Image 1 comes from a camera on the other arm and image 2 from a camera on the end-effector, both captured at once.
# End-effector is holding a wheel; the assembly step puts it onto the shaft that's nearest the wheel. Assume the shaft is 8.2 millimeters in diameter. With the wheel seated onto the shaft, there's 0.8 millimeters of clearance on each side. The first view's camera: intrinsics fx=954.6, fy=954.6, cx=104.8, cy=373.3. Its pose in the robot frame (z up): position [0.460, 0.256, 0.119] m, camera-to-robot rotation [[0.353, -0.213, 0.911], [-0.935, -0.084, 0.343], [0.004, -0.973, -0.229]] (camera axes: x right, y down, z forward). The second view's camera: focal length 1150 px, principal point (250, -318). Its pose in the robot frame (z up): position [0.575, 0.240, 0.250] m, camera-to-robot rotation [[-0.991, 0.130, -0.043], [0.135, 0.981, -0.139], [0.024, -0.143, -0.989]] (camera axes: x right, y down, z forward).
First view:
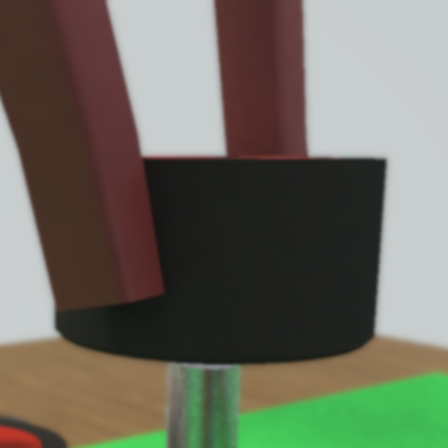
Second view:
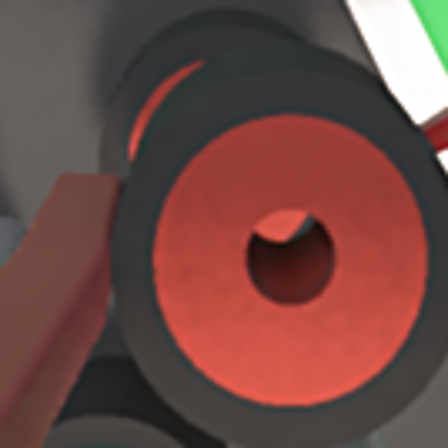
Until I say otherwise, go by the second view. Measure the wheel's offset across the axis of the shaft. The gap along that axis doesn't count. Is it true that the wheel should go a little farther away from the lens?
Yes
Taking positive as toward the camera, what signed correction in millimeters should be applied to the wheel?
-2 mm
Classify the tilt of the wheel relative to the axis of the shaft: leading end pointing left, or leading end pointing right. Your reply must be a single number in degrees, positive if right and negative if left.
0
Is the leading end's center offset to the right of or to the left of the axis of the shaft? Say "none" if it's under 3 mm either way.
Right
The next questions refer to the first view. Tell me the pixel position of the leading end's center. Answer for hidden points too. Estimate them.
(211, 331)
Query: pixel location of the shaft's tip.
(209, 362)
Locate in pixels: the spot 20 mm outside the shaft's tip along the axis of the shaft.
(213, 210)
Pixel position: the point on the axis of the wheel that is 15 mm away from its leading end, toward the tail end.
(215, 209)
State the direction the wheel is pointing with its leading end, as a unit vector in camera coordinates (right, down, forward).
[0.00, 0.97, 0.23]
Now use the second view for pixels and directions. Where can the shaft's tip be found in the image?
(227, 210)
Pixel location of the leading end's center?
(280, 199)
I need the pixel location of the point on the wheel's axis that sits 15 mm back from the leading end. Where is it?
(287, 238)
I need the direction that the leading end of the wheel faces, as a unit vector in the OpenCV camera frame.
[-0.02, 0.14, 0.99]
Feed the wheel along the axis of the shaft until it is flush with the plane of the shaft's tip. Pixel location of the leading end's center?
(278, 186)
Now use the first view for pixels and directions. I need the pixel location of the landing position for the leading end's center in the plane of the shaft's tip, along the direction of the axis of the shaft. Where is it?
(210, 374)
